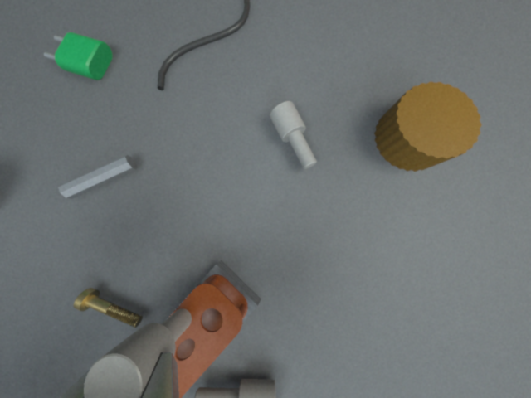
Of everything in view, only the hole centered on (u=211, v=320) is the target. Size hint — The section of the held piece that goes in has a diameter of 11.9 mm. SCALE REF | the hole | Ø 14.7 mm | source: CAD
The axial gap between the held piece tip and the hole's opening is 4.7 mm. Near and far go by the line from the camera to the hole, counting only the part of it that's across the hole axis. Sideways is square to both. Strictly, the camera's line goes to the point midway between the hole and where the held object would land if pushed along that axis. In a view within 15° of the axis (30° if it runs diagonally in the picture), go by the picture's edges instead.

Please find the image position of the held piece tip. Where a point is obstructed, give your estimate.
x=182, y=318

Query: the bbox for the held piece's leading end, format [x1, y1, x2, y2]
[175, 309, 190, 326]

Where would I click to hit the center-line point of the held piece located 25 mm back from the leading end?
x=159, y=341

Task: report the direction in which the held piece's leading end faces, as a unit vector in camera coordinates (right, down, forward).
[0.06, 0.13, 0.99]

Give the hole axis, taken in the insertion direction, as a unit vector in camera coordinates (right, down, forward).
[0.07, 0.10, 0.99]

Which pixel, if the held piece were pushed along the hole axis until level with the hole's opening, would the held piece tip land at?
x=186, y=314

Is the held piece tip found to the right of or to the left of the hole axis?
left

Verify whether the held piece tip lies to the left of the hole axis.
yes

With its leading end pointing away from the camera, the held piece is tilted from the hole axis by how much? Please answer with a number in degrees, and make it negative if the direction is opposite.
2.0

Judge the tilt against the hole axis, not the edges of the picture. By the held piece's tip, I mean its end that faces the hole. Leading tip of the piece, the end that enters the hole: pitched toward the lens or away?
Away

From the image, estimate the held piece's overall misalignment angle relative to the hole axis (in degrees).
2.2
